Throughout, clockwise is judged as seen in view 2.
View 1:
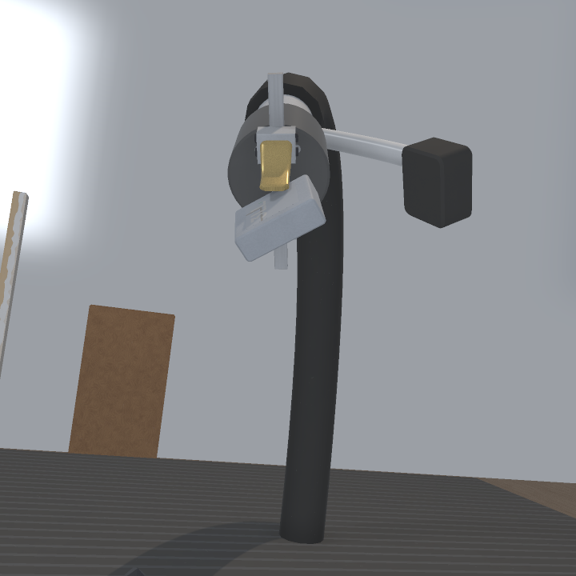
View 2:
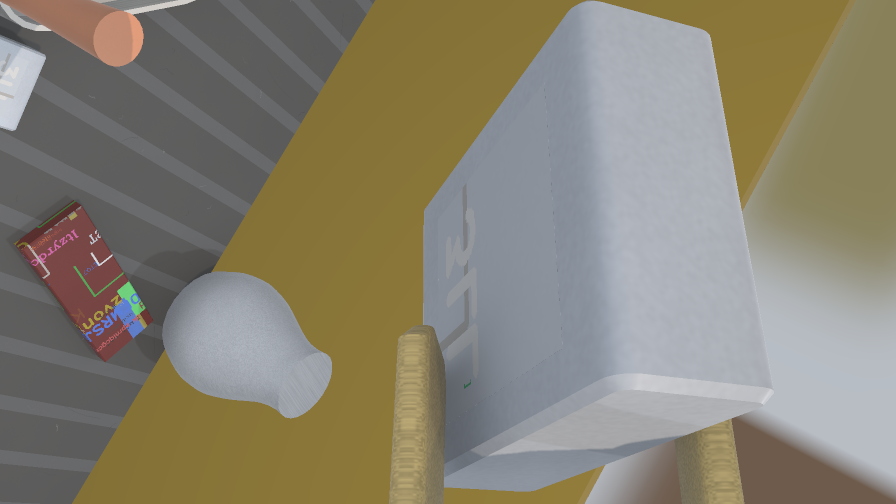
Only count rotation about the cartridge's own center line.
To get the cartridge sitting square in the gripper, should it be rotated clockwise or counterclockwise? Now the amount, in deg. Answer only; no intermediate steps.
27 degrees counterclockwise
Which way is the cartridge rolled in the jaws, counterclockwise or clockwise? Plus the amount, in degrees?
27 degrees clockwise
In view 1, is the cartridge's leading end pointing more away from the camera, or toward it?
toward
